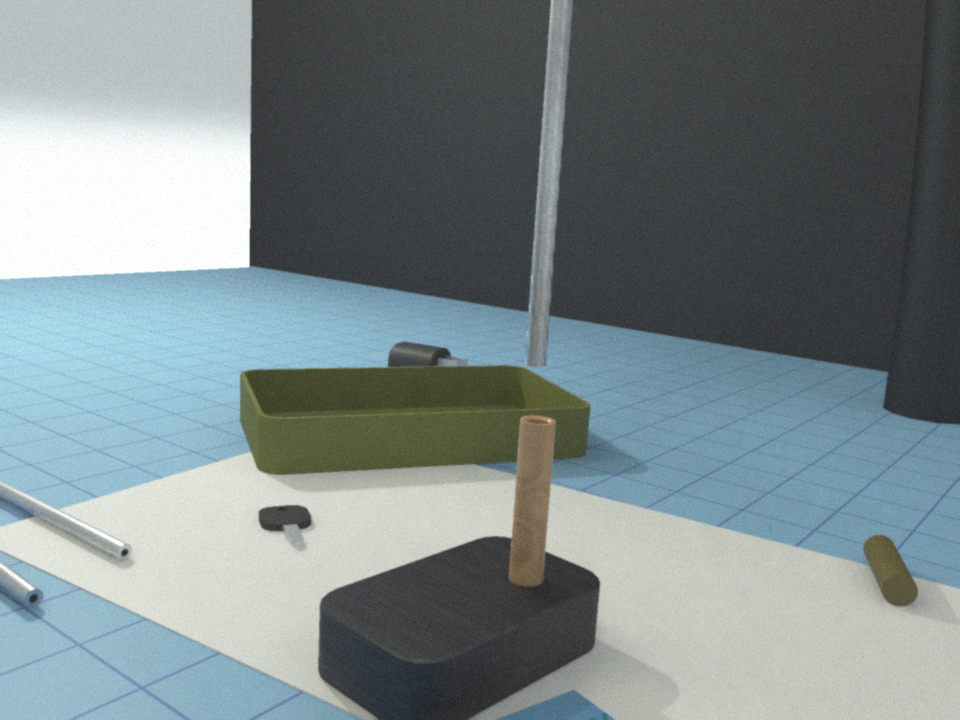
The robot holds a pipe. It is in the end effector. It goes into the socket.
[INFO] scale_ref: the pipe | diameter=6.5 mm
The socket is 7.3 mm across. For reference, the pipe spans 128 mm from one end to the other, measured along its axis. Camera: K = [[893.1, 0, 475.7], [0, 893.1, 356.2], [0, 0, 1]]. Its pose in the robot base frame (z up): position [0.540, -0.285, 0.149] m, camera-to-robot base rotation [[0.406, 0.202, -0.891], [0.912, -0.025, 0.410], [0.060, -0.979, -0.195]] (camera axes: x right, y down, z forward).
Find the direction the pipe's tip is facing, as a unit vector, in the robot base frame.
[0.00, 0.00, -1.00]

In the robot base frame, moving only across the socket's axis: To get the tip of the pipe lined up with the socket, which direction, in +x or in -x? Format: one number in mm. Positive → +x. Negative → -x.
+2.5

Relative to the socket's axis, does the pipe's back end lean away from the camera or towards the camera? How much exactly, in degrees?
0 degrees

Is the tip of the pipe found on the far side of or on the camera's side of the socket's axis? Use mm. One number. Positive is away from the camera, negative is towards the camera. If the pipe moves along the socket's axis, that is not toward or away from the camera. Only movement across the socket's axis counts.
+1.7

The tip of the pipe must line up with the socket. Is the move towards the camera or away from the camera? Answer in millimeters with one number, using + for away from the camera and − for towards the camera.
-1.7

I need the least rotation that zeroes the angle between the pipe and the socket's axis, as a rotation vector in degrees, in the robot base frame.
[0, 0, 0]
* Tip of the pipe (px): [535, 365]
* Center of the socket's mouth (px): [538, 420]
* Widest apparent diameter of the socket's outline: 23 px
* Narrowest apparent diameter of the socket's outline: 6 px
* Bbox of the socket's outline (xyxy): [526, 417, 549, 423]
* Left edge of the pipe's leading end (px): [524, 364]
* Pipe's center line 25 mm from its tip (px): [541, 285]
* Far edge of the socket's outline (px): [538, 417]
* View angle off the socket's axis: 75 degrees
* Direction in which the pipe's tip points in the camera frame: [-0.06, 0.98, 0.19]
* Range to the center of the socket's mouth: 28.1 cm
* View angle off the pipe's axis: 78 degrees
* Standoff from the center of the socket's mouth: 17.2 mm
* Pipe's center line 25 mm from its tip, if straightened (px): [541, 285]
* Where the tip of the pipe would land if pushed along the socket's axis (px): [531, 418]
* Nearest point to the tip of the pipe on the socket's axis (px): [542, 366]
